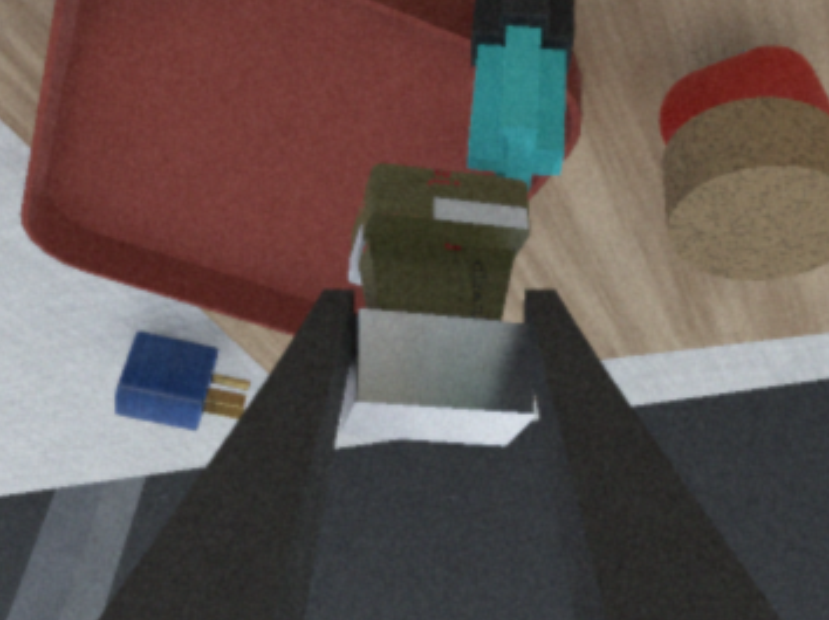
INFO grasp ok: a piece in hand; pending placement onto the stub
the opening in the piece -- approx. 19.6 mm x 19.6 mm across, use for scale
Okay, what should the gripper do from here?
Swing the piece's rear end 6 deg left and 8 deg closer to the camera, pivoting on its leading end. Twist it 13 deg counterclockwise, as seen from its rear end. Shift the piece 15.2 mm right and 7.9 mm closer to the camera. Then push it straight on.

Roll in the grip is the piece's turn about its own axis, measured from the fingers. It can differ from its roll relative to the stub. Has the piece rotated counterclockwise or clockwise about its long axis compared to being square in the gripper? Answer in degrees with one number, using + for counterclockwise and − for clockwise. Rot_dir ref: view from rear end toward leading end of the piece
-13
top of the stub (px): [514, 167]
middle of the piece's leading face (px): [435, 209]
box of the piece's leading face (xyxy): [350, 160, 530, 250]
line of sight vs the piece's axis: 60 deg
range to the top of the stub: 18.8 cm
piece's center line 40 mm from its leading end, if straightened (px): [413, 387]
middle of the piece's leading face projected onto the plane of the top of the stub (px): [438, 185]
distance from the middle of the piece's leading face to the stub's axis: 17.1 mm
